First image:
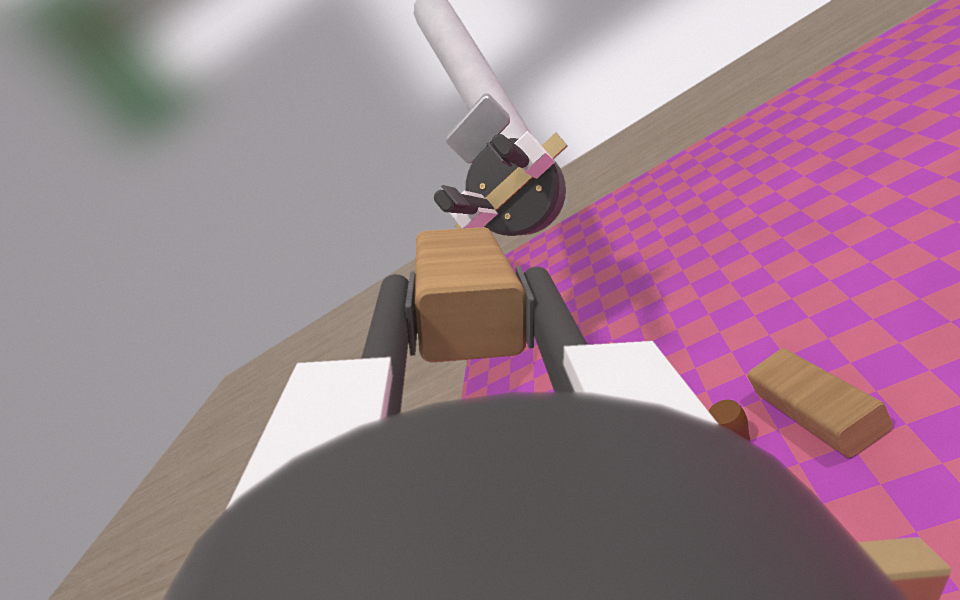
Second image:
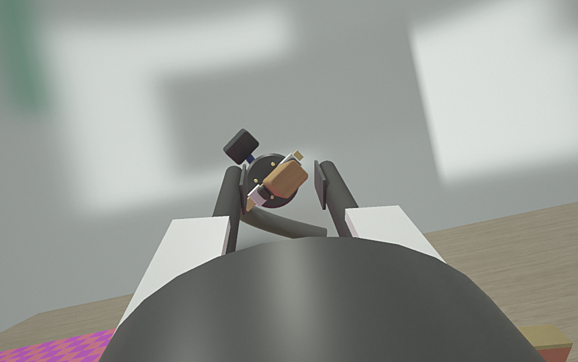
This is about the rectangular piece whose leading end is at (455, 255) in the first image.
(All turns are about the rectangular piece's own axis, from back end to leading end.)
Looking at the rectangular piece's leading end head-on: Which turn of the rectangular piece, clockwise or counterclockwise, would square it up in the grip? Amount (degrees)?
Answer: 0°
